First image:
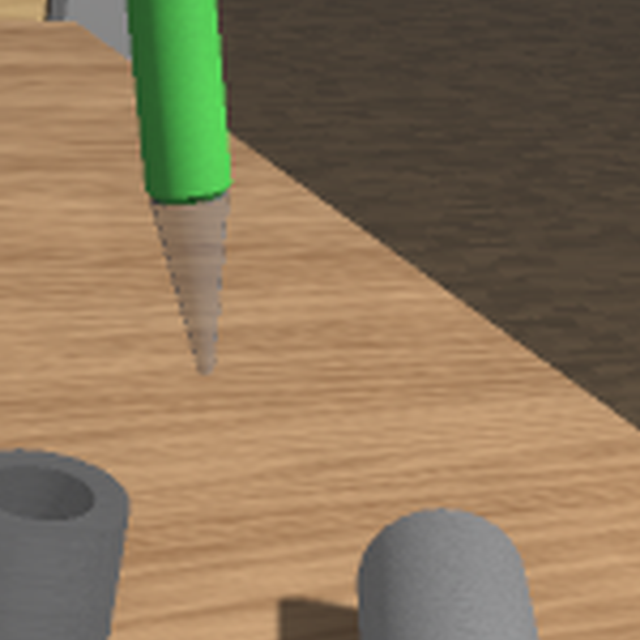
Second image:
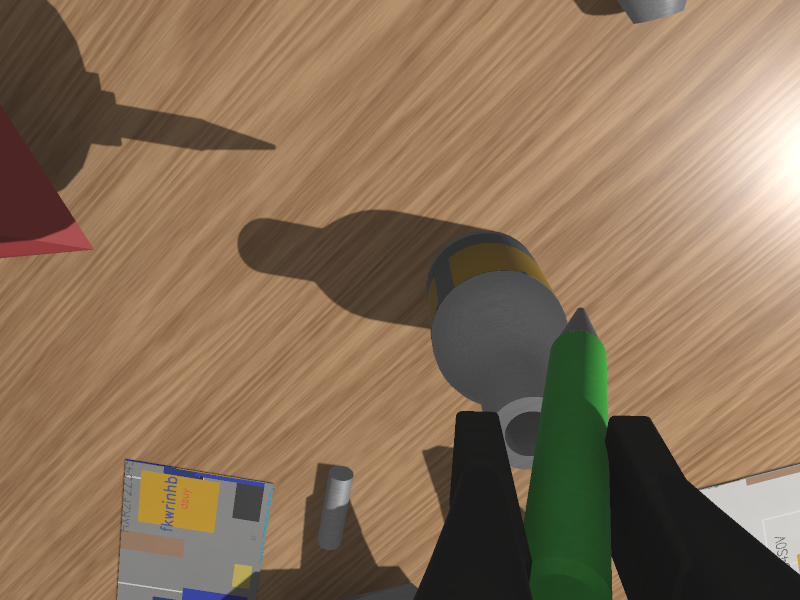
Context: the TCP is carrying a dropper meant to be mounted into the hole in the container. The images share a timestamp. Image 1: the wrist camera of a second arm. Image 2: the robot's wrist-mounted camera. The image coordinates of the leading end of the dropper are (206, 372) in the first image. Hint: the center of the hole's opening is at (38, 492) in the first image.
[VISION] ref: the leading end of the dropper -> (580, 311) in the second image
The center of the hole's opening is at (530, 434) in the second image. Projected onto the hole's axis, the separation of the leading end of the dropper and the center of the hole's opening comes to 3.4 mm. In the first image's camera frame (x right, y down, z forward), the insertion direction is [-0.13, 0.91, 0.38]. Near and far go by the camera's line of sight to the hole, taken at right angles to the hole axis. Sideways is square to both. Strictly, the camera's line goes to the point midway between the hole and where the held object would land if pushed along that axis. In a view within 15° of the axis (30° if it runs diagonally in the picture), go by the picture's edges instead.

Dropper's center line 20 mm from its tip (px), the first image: (188, 186)
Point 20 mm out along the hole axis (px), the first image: (66, 297)
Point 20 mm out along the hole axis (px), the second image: (550, 494)
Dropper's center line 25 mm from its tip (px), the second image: (577, 369)
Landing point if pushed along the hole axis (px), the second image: (576, 304)
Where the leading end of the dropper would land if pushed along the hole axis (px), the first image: (201, 402)
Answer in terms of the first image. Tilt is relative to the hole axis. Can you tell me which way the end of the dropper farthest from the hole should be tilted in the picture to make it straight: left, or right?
Right
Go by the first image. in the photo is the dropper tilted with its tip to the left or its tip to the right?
right
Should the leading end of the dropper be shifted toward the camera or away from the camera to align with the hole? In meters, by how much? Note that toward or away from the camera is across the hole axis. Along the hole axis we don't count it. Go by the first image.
0.026 m toward
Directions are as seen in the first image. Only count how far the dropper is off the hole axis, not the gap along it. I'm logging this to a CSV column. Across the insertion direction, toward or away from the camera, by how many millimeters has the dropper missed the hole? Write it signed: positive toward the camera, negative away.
-26
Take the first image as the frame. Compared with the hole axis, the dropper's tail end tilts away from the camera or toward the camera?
Away
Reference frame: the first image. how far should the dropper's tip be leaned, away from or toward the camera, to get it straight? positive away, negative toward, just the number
+5°
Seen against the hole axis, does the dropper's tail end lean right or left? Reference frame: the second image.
Left
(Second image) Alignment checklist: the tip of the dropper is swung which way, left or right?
right
